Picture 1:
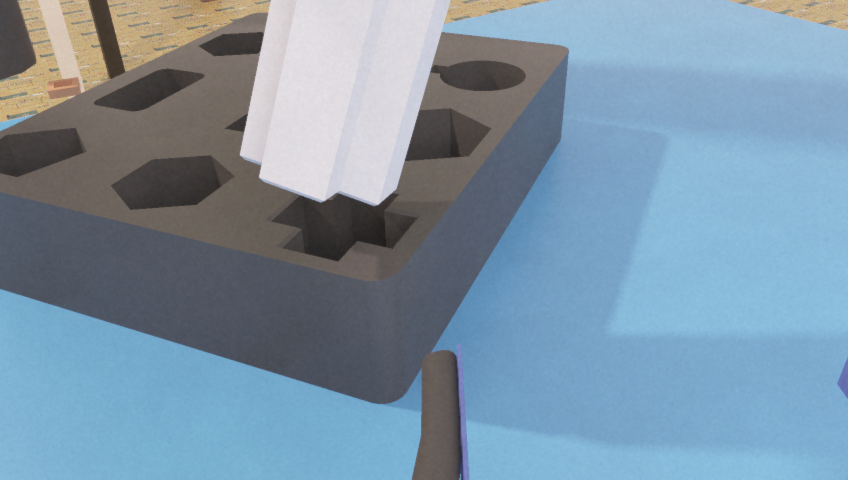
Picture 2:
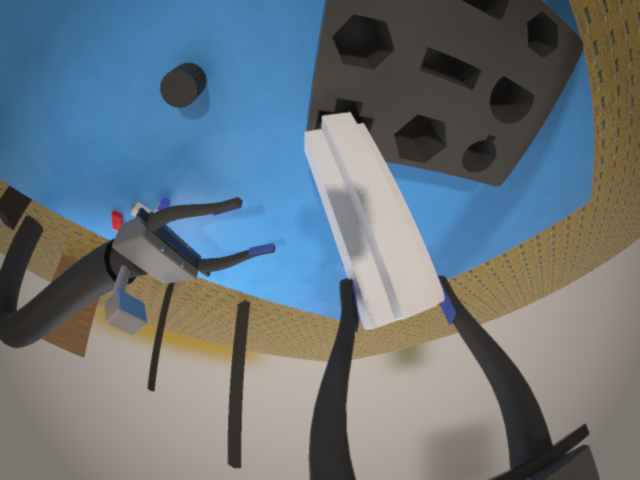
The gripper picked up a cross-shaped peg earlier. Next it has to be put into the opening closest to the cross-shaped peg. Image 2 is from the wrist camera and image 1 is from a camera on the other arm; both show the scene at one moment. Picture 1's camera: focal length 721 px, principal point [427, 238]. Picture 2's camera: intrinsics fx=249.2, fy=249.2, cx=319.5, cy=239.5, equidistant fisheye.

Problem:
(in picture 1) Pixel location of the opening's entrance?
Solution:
[343, 217]
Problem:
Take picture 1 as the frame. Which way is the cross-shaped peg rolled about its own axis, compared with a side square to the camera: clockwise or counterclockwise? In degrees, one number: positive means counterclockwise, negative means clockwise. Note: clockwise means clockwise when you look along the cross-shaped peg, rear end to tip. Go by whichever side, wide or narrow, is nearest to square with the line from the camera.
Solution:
-17
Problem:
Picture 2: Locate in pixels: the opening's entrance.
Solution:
[344, 125]
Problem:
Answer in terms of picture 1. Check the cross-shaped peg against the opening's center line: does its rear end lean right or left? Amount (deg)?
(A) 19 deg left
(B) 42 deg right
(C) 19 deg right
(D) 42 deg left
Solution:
C
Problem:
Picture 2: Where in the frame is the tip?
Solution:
[333, 135]
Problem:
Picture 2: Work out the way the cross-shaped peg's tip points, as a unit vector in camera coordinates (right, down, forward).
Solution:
[-0.28, -0.89, 0.35]
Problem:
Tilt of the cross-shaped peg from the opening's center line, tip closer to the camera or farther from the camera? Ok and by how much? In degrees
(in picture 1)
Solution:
9 deg closer
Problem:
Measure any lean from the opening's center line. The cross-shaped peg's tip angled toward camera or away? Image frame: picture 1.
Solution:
toward
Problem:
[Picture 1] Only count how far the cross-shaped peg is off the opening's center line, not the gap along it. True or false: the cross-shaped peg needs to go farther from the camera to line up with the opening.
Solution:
True
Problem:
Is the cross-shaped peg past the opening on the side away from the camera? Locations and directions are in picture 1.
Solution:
No
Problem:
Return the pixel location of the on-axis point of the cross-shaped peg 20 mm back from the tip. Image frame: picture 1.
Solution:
[336, 107]
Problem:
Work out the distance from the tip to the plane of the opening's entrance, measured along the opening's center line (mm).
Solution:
18.9
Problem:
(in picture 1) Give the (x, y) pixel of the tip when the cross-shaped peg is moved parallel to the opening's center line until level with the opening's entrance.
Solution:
[326, 233]
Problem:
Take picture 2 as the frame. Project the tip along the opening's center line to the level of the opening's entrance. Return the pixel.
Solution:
[331, 123]
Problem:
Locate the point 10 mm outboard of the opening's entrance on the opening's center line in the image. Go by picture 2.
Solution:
[346, 131]
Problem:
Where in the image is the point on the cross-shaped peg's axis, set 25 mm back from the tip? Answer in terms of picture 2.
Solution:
[345, 162]
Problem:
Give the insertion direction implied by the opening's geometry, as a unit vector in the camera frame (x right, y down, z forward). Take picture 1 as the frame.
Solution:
[0.02, 0.84, 0.55]
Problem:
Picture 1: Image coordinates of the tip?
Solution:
[319, 176]
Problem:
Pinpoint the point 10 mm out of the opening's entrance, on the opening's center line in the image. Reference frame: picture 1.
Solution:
[340, 188]
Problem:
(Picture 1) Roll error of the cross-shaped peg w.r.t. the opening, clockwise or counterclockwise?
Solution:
counterclockwise
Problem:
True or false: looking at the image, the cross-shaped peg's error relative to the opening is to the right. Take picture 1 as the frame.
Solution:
False
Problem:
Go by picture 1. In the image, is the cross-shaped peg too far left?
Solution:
Yes
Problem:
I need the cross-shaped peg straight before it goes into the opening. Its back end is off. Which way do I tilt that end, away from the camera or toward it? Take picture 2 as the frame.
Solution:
Toward the camera.
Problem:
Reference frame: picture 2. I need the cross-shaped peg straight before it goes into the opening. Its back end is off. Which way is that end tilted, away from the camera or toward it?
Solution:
Away from the camera.
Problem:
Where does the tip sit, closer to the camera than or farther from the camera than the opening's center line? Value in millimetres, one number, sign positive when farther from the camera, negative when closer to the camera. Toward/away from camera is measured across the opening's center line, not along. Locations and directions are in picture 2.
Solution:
-3.5
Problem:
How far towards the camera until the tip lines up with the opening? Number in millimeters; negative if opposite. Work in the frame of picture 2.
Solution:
-3.5
